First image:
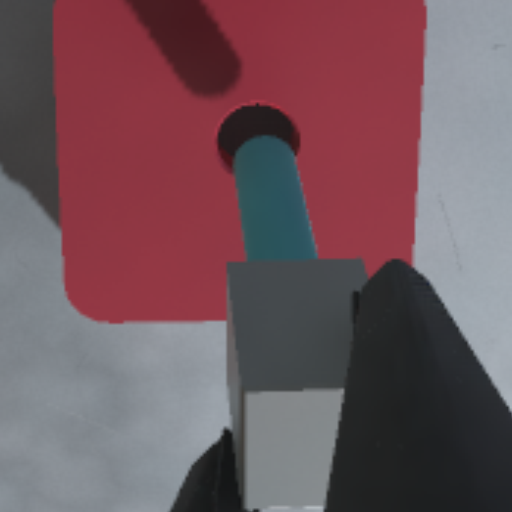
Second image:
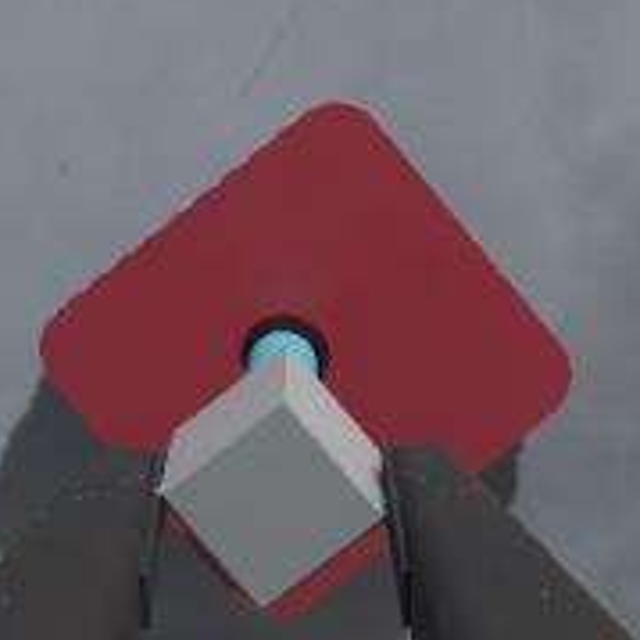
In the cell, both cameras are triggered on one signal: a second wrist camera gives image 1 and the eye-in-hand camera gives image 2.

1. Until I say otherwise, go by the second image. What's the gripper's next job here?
It's lined up and straight, so guide it straight in.
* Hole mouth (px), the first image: [256, 141]
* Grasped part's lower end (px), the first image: [264, 164]
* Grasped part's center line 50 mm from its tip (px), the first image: [300, 356]
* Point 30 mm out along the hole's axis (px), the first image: [273, 239]
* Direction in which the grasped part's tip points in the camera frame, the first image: [-0.12, -0.30, 0.95]
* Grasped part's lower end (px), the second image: [282, 365]
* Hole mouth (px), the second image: [283, 361]
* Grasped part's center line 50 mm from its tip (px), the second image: [276, 460]
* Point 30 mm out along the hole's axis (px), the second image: [280, 410]
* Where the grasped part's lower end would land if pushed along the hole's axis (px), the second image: [283, 355]
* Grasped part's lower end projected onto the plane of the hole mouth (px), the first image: [260, 144]
